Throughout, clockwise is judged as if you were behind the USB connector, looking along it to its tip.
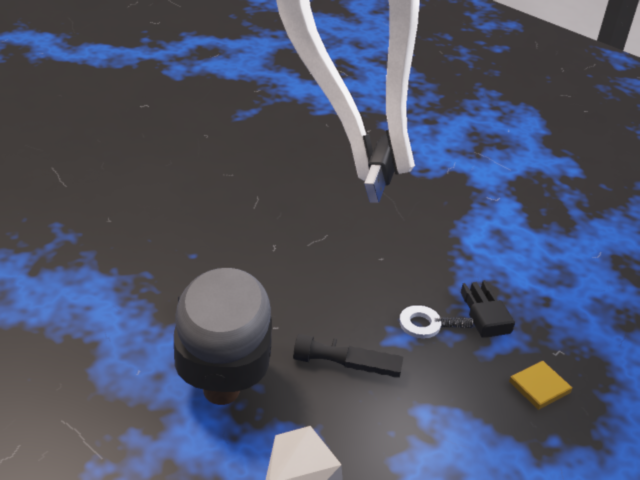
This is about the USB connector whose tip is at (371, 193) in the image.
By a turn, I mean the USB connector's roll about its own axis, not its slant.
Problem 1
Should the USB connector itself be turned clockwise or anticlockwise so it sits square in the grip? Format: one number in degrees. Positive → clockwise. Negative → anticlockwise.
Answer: +13.2
